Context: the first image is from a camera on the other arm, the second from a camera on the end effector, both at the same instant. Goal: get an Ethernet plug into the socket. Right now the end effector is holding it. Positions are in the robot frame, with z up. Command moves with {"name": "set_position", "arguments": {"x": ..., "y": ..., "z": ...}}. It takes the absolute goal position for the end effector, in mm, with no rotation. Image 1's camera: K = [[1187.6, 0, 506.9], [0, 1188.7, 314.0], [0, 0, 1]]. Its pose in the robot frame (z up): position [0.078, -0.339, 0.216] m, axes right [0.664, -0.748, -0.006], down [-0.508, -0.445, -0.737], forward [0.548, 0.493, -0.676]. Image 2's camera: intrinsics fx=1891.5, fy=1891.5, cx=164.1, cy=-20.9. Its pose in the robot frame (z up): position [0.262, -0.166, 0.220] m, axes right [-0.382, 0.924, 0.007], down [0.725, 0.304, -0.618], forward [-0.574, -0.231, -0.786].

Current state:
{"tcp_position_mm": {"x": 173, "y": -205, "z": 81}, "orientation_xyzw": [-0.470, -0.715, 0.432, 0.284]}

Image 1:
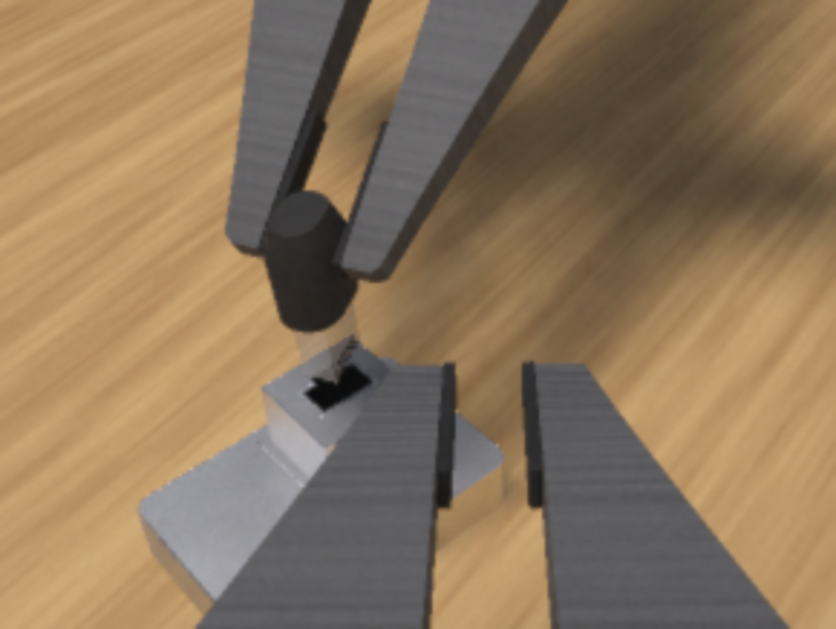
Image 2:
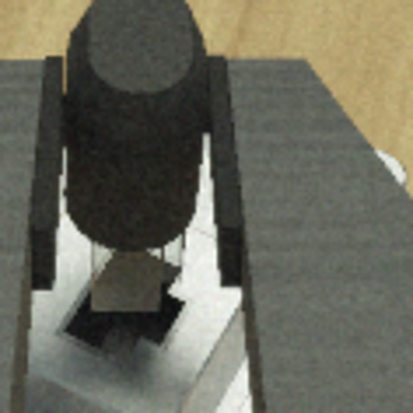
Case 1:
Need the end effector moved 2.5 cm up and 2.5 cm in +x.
{"name": "set_position", "arguments": {"x": 198, "y": -205, "z": 106}}
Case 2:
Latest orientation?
[-0.470, -0.715, 0.432, 0.284]
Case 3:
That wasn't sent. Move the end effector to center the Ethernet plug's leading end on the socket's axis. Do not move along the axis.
{"name": "set_position", "arguments": {"x": 173, "y": -205, "z": 81}}
